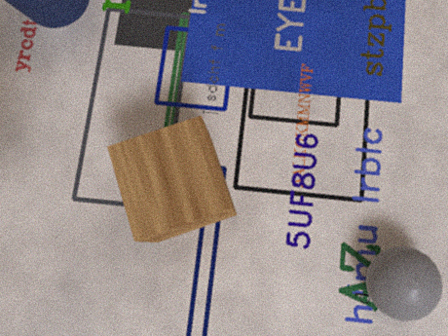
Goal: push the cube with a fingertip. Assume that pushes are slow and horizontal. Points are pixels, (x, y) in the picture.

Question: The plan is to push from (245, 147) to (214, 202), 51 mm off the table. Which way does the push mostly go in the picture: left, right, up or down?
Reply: down

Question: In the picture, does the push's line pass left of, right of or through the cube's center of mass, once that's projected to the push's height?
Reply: Right of it

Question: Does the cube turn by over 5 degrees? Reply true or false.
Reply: true
